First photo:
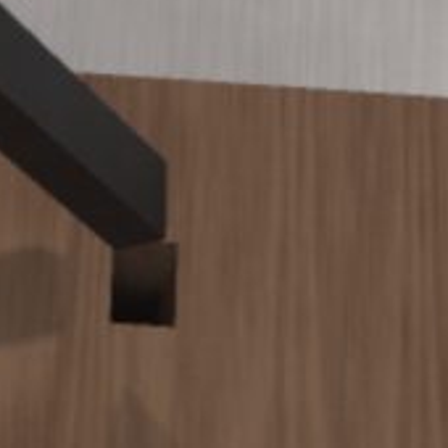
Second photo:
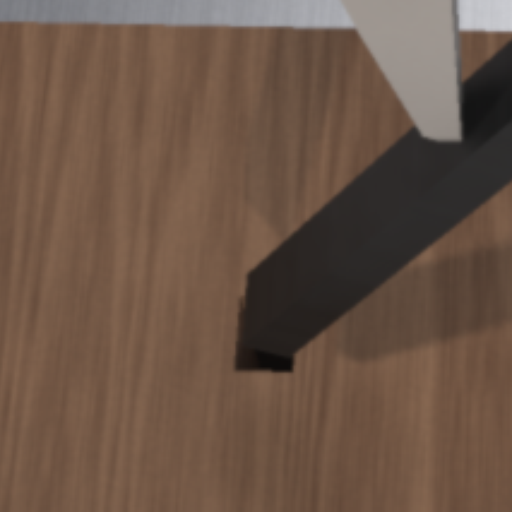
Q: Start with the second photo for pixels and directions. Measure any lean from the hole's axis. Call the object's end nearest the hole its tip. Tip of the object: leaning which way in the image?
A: Left
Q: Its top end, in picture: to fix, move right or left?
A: left
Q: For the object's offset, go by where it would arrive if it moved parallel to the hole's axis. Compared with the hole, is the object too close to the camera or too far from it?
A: Too close
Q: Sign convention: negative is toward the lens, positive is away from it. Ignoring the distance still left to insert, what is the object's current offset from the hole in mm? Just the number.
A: -3
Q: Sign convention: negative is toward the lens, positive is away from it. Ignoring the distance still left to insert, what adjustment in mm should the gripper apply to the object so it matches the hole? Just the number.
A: 3
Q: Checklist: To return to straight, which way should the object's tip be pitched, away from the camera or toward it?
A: The tip should be pitched 9.7° toward the camera.
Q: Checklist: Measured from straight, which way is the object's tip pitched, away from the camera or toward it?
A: The tip is pitched 9.7° away from the camera.
